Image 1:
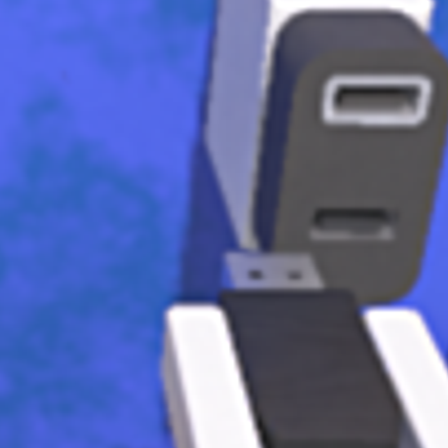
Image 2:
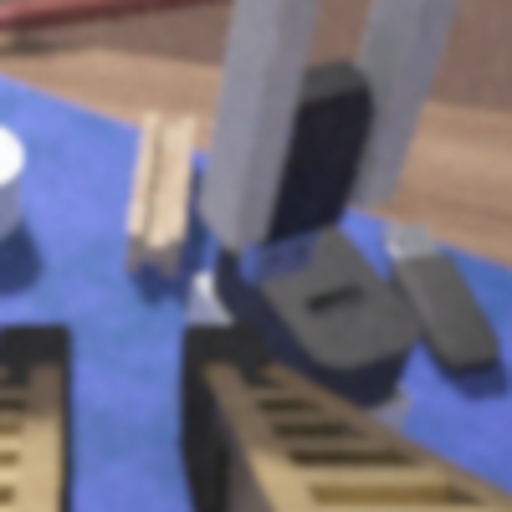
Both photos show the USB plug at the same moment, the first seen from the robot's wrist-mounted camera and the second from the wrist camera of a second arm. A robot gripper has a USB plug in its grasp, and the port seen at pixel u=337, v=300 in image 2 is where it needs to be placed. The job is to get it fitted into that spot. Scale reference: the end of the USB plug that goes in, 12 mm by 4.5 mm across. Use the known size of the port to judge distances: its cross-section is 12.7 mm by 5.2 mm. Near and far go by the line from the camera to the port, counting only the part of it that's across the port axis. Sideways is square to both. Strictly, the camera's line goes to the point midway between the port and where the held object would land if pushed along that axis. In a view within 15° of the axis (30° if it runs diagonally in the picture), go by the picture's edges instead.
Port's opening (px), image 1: (355, 224)
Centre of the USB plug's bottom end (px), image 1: (265, 266)
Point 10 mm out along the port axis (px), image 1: (372, 259)
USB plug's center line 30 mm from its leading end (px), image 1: (312, 401)
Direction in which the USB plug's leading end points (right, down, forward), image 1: [0.00, -0.47, 0.89]
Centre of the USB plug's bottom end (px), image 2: (274, 269)
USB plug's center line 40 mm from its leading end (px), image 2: (321, 86)
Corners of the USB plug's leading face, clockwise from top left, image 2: (238, 270), (297, 252), (310, 269), (251, 287)
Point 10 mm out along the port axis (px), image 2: (349, 262)
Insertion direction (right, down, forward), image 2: [-0.06, 0.65, 0.76]
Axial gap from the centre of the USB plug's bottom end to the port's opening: 13 mm
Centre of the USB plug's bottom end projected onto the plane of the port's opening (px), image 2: (261, 321)
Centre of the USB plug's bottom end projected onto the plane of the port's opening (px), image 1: (248, 218)
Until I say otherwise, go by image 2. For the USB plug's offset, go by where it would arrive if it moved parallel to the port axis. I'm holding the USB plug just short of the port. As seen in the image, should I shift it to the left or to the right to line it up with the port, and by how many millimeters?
To the right, 12 mm
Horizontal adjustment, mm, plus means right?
12 mm
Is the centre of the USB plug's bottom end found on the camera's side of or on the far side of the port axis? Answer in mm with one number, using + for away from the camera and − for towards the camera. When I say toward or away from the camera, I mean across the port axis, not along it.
-10
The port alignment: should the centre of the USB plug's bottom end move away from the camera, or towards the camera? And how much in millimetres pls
Away, 10 mm
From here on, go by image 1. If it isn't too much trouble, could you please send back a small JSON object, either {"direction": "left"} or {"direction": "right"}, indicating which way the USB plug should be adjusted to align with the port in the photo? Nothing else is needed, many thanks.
{"direction": "right"}
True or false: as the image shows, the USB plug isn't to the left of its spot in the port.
False
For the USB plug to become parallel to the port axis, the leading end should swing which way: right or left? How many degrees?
0.0°
